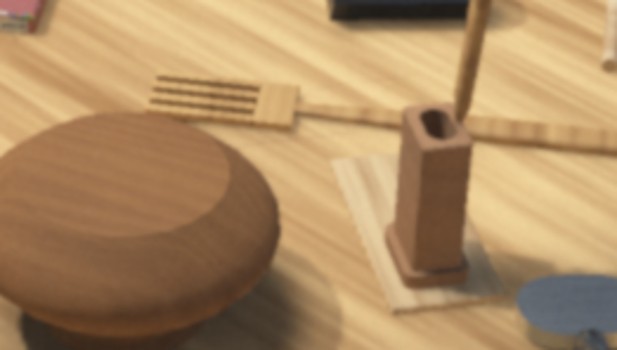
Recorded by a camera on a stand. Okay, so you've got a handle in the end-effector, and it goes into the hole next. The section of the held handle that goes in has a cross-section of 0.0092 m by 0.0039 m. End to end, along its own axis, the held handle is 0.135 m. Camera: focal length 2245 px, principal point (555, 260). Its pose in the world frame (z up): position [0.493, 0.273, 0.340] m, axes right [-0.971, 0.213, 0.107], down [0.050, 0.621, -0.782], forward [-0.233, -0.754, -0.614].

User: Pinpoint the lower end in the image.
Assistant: (459, 115)
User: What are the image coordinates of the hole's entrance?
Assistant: (438, 124)
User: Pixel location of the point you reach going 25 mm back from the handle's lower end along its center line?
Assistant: (477, 21)
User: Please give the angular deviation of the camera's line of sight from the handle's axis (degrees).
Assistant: 60°
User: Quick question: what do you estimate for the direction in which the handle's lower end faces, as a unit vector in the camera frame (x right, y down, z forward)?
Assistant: [-0.19, 0.82, 0.54]
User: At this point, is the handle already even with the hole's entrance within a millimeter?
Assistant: yes
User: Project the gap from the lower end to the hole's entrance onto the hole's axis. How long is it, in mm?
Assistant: 0.6 mm
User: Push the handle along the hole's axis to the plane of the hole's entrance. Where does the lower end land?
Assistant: (458, 117)
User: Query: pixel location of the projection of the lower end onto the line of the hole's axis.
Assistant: (438, 122)
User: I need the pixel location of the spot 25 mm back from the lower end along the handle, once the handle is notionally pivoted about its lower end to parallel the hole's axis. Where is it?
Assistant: (468, 24)
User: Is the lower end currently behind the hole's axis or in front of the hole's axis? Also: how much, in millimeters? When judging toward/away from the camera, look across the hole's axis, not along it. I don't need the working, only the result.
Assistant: behind, 3.6 mm
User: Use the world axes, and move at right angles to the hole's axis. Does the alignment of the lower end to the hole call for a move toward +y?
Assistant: yes
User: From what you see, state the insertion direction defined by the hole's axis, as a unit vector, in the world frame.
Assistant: [0.00, 0.00, -1.00]
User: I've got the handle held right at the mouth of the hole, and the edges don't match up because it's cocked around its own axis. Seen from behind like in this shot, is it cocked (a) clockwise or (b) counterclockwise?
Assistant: a
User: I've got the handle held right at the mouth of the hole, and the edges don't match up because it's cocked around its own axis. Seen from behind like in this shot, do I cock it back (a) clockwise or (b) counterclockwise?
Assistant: b
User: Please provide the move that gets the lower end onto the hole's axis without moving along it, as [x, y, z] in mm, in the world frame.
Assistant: [5.4, 2.4, 0.0]
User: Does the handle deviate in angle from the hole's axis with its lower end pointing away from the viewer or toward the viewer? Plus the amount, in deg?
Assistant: toward, 5°
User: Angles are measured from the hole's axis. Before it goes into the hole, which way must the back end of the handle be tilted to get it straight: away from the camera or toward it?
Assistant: The back end must be tilted 5° toward the camera.
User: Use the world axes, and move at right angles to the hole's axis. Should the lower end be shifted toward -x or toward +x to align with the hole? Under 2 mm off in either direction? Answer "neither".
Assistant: +x
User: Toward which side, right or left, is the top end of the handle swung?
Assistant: right
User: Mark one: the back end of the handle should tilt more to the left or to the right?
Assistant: left
